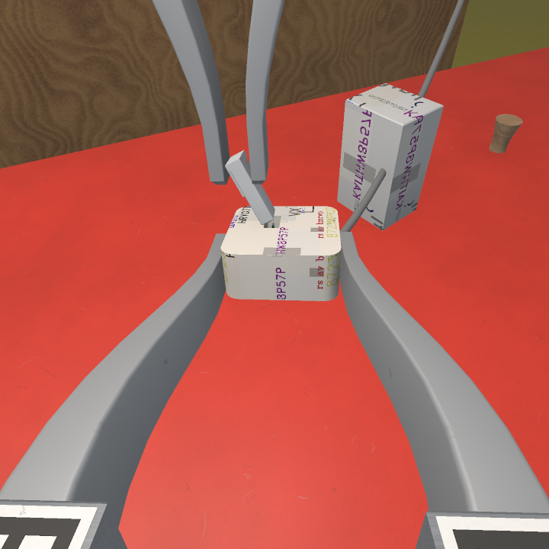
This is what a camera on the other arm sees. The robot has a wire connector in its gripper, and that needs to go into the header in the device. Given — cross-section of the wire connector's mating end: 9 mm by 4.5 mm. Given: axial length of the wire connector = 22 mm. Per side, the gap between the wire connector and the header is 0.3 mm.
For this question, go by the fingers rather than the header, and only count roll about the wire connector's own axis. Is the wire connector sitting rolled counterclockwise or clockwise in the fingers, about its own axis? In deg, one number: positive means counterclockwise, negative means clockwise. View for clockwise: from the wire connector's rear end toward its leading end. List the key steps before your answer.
Across its leading end, its midline runs from (262, 220) to (274, 214)
Square in the fingers, that would run from (262, 220) to (274, 214)
So it's rolled about 0°
Answer: 0
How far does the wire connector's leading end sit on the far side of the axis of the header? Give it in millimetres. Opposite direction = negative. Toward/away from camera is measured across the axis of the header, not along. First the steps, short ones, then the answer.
Leading end at (268, 217), header at (272, 221)
Gap along the axis ≈ 2.0 mm
Pushed straight in, it lands at (269, 223)
Its miss has a component of 1.2 px closer to the camera
Scale that way ≈ 1.28 px/mm
Offset = 1.2 / 1.28 = 0.9 mm
Answer: -0.9
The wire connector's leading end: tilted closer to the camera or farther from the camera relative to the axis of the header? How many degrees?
4 degrees closer
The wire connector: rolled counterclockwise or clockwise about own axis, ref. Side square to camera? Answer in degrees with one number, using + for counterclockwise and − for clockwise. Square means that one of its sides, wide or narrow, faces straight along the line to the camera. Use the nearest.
-15
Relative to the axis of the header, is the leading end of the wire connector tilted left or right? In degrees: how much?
26 degrees right
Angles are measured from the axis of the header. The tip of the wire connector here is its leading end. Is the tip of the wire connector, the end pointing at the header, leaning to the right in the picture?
Yes
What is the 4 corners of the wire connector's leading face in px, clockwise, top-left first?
(264, 215), (275, 209), (273, 220), (261, 225)
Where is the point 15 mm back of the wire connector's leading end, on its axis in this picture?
(246, 177)
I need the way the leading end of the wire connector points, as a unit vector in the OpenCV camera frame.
[0.47, 0.78, 0.42]
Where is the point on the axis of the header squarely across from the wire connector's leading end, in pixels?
(272, 216)
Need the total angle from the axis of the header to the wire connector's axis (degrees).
26
